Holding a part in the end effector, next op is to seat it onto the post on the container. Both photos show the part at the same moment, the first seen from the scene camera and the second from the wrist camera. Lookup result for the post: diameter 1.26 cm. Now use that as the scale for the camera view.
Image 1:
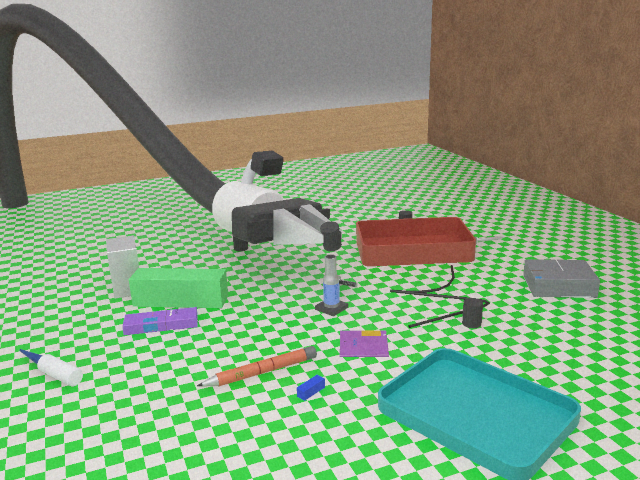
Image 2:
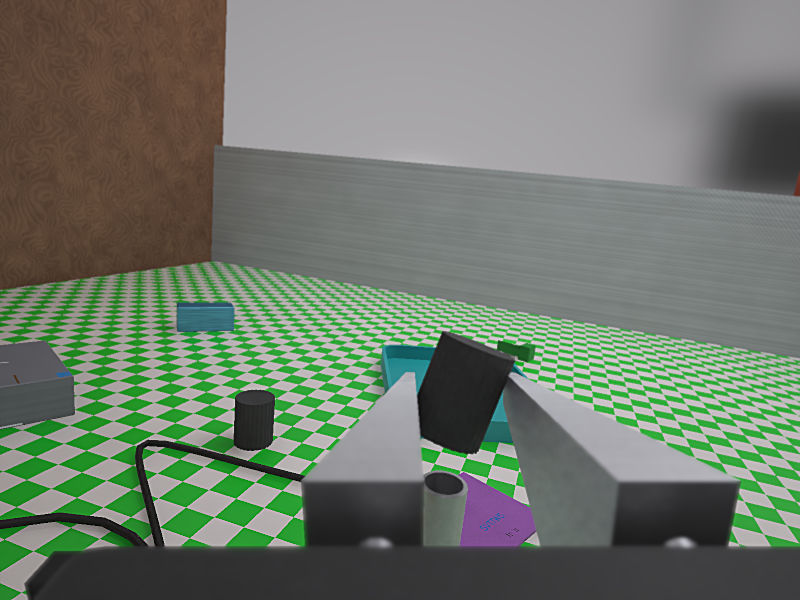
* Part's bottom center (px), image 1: (332, 245)
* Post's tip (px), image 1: (330, 256)
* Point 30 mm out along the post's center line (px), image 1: (329, 230)
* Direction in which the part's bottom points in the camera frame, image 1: [0.14, 0.78, 0.61]
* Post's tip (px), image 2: (443, 483)
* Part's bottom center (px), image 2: (442, 435)
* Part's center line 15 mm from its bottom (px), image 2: (464, 381)
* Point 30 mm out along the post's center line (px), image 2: (458, 373)
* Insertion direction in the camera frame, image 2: [-0.11, 0.97, 0.21]
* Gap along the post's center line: 12.5 mm
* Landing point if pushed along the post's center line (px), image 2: (436, 479)
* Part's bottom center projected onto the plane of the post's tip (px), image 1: (332, 256)
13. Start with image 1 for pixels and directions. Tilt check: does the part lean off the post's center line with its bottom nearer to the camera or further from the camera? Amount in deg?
16 deg further
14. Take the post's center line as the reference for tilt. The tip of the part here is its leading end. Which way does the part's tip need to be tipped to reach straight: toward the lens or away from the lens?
Toward the lens, by 16°.
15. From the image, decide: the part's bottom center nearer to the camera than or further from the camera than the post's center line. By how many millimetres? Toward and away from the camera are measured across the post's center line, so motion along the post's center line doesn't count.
0.1 mm nearer
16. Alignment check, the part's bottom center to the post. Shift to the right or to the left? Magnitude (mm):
2.4 mm left
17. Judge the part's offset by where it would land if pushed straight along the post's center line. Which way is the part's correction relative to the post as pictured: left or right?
Left
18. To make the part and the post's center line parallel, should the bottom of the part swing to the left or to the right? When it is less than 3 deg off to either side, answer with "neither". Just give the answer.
Left
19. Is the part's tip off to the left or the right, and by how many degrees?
The right, 6°
